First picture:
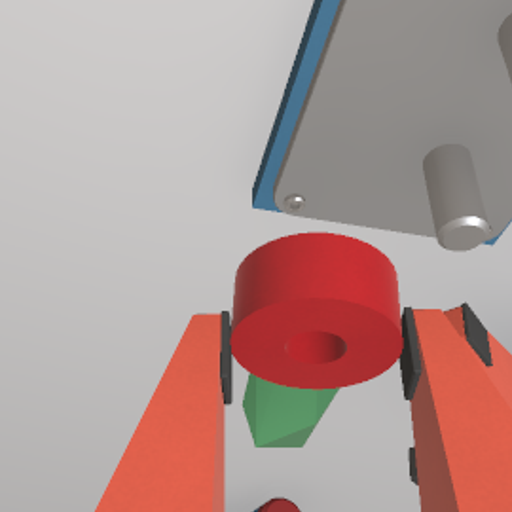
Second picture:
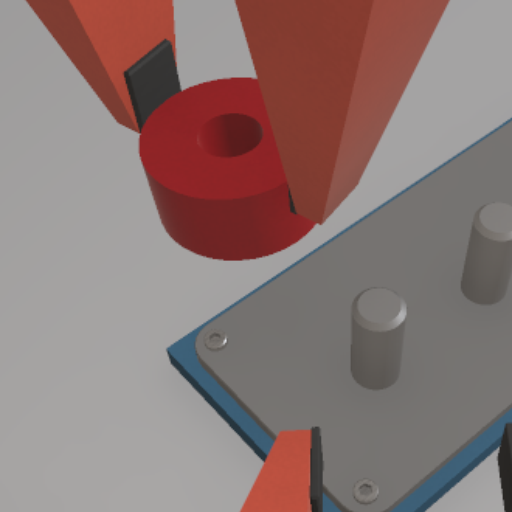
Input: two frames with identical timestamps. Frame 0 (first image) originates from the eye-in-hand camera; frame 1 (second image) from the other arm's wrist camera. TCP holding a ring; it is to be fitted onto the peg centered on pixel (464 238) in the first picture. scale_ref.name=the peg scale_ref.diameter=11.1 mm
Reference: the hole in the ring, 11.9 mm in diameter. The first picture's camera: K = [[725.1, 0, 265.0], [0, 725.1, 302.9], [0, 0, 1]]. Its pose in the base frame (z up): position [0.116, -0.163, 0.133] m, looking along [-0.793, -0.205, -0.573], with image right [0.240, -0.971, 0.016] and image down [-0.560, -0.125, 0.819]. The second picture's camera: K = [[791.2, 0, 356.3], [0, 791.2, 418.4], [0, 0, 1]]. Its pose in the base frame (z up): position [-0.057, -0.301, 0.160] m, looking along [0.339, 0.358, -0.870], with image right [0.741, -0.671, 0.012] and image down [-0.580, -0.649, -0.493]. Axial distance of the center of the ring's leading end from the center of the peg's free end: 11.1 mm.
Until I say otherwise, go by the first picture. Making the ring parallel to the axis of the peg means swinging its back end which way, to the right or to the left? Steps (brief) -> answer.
Leading end at (315, 284)
10 mm back along its center line: (315, 325)
If it were straight, that would be at (318, 325)
The difference has a component of 2.6 px to the left
At about 5.09 px/mm, that's 2.6 / 5.09 = 0.5 mm
Its back end leans asin(0.5 / 10) = 3° that way, so its leading end points to the right
Final answer: right
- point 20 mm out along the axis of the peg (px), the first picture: (481, 316)
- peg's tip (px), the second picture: (379, 305)
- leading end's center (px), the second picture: (242, 198)
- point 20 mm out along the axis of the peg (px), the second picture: (383, 235)
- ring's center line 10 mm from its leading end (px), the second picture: (234, 158)
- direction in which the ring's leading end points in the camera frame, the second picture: [0.03, 0.52, 0.85]
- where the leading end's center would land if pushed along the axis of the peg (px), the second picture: (248, 237)
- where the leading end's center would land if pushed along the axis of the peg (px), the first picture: (312, 242)
